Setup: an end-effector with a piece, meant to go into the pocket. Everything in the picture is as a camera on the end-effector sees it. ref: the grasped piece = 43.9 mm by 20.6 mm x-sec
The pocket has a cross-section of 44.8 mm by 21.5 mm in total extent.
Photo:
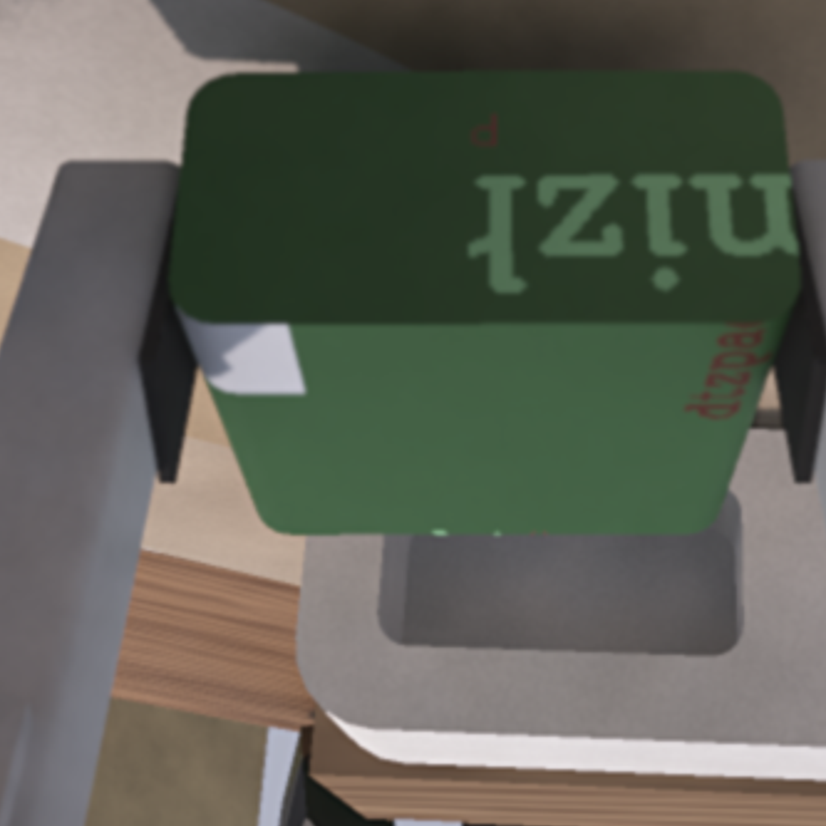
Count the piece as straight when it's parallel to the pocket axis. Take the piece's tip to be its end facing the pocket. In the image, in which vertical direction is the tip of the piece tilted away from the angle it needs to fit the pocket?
Down
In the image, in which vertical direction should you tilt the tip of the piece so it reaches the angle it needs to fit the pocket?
Up
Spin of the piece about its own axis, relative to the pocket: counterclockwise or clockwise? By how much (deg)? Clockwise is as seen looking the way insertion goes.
counterclockwise, 3°
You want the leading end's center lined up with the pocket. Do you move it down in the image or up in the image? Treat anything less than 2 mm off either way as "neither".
neither
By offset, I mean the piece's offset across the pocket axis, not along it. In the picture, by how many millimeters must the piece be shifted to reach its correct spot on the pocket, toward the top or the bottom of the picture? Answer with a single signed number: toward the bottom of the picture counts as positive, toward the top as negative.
-0.7 mm
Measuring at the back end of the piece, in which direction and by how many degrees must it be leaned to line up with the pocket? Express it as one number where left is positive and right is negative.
+5°
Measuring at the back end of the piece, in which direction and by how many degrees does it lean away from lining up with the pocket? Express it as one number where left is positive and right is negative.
-5°
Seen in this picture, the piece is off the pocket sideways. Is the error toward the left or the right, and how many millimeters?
Toward the left, 3.9 mm
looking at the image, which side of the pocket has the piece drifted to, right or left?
left
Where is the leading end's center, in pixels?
(488, 430)
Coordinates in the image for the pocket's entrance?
(560, 562)
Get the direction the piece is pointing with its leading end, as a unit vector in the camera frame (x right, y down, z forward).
[0.01, 0.48, 0.88]
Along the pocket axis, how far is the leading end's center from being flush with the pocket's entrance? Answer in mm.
Can't tell exactly from nearly end-on: probably 47 to 70 mm. A side view would settle it.
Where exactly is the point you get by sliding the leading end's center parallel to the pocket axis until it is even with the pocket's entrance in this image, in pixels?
(528, 569)
